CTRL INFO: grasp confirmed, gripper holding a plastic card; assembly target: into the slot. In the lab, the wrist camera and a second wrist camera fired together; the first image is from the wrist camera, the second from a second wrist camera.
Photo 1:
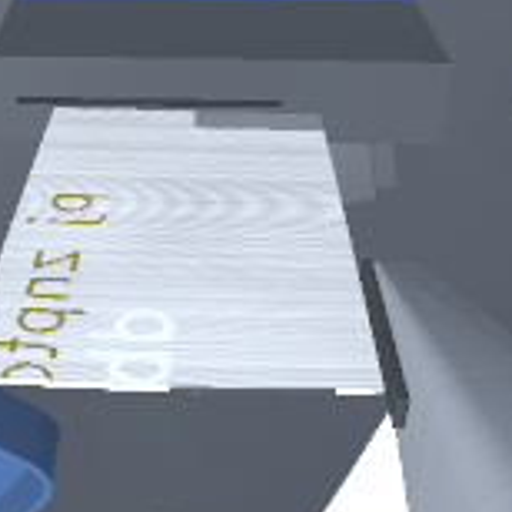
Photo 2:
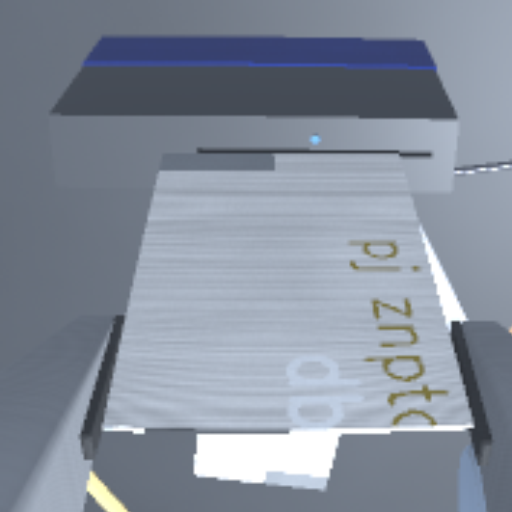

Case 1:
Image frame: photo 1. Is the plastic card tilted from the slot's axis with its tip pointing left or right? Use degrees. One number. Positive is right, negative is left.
2

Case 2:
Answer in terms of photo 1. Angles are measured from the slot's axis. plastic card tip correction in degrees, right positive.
-2

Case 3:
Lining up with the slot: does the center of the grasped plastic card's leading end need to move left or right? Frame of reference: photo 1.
left

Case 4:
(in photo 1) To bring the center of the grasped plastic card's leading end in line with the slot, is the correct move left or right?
left

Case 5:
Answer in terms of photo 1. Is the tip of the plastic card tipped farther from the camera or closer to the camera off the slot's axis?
farther

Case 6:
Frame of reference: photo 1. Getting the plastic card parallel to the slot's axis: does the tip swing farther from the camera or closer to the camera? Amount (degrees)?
3° closer
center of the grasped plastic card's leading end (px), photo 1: (186, 112)
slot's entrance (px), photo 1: (148, 102)
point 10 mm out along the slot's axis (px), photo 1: (147, 125)
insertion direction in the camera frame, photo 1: [0.00, -0.44, 0.90]
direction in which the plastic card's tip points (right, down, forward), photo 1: [0.03, -0.38, 0.92]
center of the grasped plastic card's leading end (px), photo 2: (281, 154)
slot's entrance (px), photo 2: (315, 152)
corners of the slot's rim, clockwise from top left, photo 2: (200, 148), (429, 151), (428, 158), (200, 154)
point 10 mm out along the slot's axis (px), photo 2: (316, 171)
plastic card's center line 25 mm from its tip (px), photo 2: (282, 211)
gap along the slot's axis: 0.28 cm
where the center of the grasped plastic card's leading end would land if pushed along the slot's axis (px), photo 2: (281, 149)
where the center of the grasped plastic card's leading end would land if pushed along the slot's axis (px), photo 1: (186, 106)
